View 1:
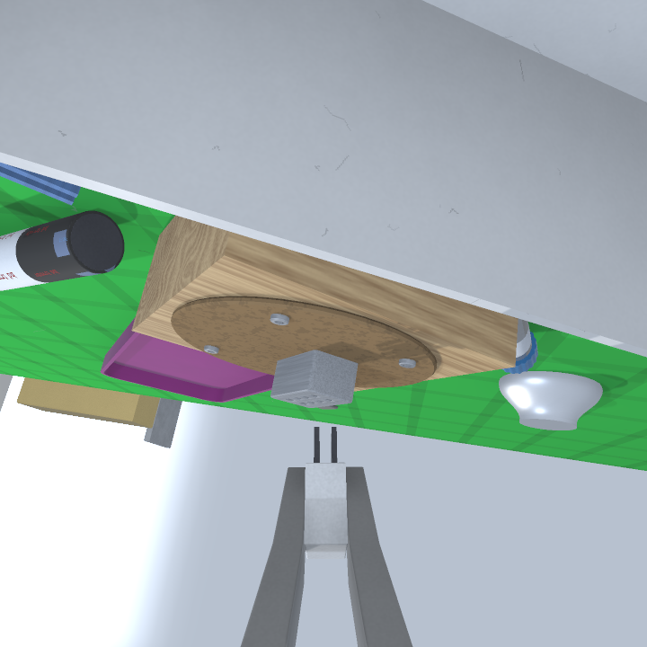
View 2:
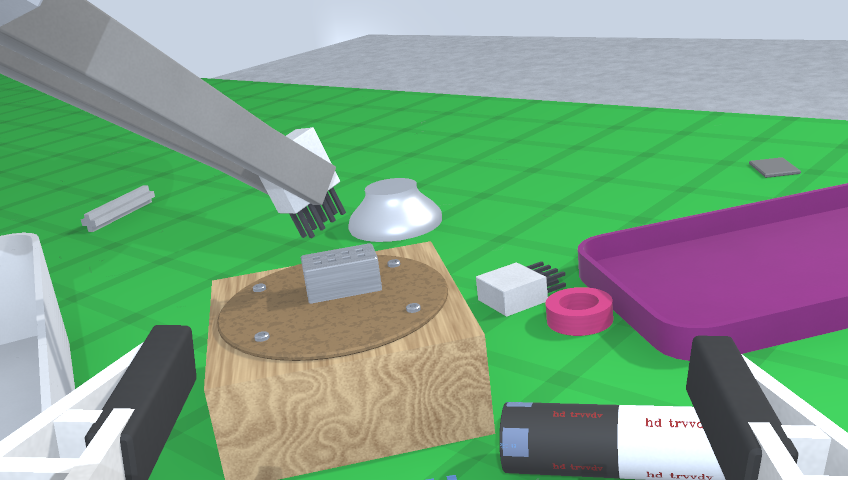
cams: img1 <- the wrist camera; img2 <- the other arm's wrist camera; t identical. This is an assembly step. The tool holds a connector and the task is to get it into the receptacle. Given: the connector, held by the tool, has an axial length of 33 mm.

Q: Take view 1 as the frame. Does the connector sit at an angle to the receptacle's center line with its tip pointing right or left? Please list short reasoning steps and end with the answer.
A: Tip at (325, 437)
30 mm back along its center line: (325, 541)
If it were straight, that would be at (308, 541)
The difference has a component of 16.5 px right
At about 3.56 px/mm, that's 16.5 / 3.56 = 4.6 mm
Its rear end leans asin(4.6 / 30) = 9° that way, so its tip points left
Final answer: left
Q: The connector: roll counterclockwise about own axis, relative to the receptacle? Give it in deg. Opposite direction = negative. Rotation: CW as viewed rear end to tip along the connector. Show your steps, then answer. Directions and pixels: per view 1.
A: Across its tip, its midline runs from (314, 437) to (336, 437)
Matched to the receptacle, that would run from (316, 435) to (334, 439)
So it's rolled about 33° counterclockwise
Final answer: +33
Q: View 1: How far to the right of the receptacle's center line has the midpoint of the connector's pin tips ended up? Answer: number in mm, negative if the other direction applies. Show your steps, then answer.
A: Tip at (325, 437), receptacle at (309, 400)
Gap along the axis ≈ 10.3 mm
Pushed straight in, it lands at (330, 404)
Its miss has a component of 21.8 px right
Scale that way ≈ 3.23 px/mm
Offset = 21.8 / 3.23 = 6.7 mm
Final answer: +6.7
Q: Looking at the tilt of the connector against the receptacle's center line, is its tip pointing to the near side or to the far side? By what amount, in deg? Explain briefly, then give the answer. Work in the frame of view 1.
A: If it were straight, the connector would be seen about 83° from end-on
It's seen about 69° from end-on
Its rear end leans 83 - 69 = 14° to the near side, so its tip points to the far side
Final answer: far side, 14°
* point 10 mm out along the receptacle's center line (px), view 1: (303, 432)
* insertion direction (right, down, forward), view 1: [0.17, -0.94, 0.31]
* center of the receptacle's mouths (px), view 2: (338, 256)
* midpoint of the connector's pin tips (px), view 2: (324, 225)
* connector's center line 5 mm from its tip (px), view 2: (317, 213)
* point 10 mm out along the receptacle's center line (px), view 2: (334, 230)
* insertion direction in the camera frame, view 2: [0.12, 0.93, 0.36]
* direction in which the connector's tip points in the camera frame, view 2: [0.40, 0.84, 0.37]
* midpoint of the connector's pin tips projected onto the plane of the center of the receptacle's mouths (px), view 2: (328, 252)
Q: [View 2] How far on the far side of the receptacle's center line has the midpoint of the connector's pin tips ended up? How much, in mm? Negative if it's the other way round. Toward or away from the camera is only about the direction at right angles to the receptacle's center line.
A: +6.0
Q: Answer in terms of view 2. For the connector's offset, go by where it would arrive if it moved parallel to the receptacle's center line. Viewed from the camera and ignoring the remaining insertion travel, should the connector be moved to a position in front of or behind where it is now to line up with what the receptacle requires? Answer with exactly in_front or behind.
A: in_front
